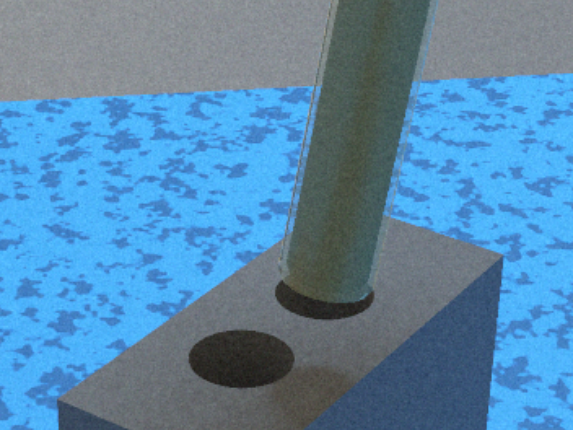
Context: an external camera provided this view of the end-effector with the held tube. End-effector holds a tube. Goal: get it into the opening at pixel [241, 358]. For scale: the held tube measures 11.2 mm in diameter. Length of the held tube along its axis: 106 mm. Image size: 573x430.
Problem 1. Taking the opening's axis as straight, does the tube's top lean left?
no
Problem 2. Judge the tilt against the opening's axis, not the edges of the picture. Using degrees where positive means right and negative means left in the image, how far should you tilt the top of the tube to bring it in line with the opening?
-8.9°
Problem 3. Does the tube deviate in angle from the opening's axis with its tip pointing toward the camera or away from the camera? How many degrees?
toward, 6.4 degrees
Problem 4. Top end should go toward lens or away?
toward
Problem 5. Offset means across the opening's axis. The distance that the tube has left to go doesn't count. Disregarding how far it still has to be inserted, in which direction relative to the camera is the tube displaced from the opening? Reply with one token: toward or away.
toward
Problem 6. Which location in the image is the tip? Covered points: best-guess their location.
[325, 282]
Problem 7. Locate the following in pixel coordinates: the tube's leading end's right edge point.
[368, 290]
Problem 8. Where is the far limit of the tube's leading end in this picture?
[323, 264]
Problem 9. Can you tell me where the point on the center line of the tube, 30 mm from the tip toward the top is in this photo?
[378, 29]
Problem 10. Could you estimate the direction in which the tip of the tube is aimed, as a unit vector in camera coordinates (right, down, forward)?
[-0.19, 0.90, 0.40]
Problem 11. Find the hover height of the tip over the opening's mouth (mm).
11.3 mm
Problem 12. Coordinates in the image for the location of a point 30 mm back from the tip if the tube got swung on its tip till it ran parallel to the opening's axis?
[335, 35]
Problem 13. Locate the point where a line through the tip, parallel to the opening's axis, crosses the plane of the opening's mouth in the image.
[321, 366]
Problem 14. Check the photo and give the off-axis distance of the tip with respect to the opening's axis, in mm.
9.4 mm
